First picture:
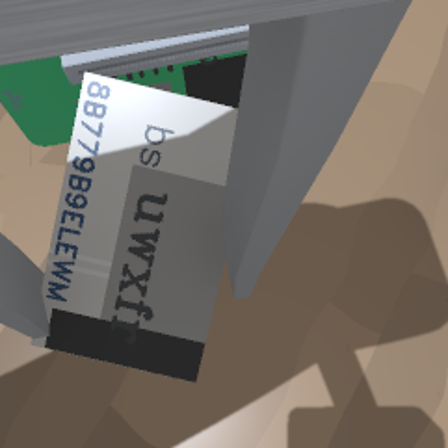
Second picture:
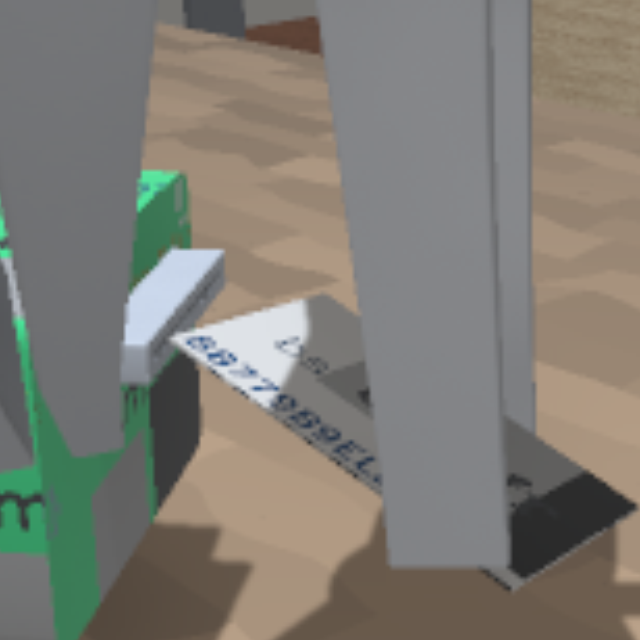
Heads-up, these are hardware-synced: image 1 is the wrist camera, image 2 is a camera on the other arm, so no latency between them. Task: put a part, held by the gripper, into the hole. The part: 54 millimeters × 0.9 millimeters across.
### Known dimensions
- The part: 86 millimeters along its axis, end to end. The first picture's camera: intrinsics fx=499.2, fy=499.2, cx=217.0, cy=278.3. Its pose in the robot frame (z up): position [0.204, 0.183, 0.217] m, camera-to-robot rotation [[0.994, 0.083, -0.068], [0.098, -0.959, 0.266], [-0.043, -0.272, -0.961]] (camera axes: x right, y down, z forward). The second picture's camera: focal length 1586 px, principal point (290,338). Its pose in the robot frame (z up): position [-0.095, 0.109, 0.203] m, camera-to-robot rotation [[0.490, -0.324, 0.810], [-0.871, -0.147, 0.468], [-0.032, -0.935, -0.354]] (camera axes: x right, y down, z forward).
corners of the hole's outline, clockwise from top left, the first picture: (80,72), (248,38), (248,41), (81,75)
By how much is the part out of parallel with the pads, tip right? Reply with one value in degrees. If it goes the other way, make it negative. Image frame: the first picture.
24
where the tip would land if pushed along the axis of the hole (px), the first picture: (165,56)
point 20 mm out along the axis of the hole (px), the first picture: (176,111)
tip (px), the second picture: (250,314)
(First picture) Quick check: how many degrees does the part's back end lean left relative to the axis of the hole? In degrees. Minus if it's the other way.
25
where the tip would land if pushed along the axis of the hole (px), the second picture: (189,312)
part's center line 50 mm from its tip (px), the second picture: (433,443)
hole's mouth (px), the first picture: (165,56)
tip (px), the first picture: (172,93)
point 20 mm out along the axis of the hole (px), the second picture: (280,316)
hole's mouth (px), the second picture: (189,312)
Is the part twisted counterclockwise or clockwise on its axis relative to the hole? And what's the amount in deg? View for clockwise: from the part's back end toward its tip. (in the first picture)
clockwise, 3°
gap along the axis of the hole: 13.5 mm
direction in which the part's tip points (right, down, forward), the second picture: [-0.74, -0.52, 0.43]
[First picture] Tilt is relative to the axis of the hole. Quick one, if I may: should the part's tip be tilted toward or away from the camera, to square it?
Away
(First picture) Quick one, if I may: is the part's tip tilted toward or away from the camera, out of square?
Toward
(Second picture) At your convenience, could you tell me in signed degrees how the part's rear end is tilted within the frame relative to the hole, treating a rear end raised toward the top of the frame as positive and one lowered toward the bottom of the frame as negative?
-29°
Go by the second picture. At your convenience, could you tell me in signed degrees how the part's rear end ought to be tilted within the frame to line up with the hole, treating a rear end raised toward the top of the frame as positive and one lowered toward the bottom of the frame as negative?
+29°
